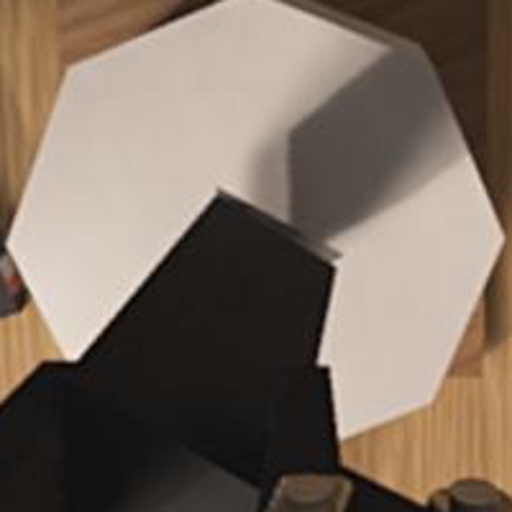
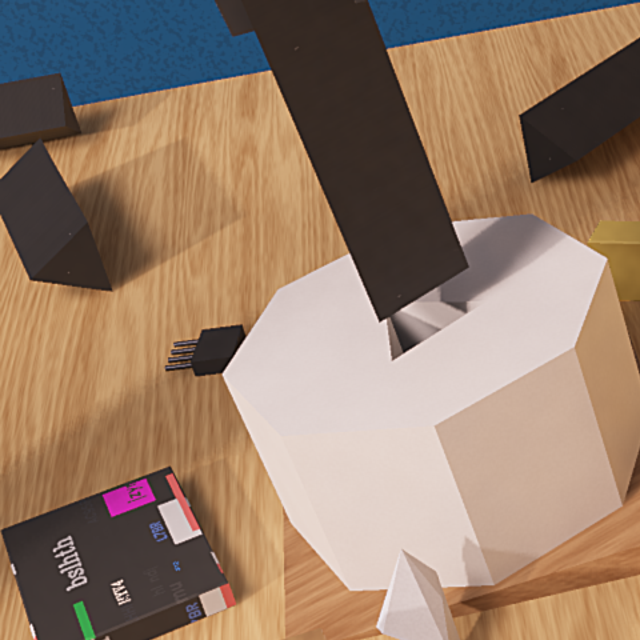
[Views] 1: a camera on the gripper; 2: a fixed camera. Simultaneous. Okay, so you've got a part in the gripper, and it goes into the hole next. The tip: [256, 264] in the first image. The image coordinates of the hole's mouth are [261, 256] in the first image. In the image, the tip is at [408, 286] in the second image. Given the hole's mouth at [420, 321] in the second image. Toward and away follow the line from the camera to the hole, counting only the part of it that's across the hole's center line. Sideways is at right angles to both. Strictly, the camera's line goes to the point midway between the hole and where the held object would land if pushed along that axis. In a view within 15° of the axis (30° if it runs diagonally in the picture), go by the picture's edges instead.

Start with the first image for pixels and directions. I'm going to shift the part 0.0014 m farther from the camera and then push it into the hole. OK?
Not yet. Tilt the part's rear end 2° right, pivoting on its tip. Turn it 2° counterclockwise, as seen from its rear end. Then make that move, and push it straight in.
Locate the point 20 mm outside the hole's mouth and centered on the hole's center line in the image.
[251, 285]
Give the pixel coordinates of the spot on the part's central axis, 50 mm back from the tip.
[211, 355]
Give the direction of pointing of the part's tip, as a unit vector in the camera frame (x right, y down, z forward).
[0.01, -0.18, 0.98]
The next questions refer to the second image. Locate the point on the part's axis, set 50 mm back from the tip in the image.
[342, 124]
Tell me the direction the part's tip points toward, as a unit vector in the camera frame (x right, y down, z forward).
[0.24, 0.79, 0.56]
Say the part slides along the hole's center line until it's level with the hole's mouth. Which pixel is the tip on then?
[420, 318]
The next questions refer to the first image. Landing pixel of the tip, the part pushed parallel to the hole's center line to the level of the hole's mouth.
[261, 249]
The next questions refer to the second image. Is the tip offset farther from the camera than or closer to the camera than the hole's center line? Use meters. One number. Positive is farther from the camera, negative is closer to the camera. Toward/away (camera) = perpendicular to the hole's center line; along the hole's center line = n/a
+0.0015
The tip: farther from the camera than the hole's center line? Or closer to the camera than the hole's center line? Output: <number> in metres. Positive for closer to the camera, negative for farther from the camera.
-0.0015
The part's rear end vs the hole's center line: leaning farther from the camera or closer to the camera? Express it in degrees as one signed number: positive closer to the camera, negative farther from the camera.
-1
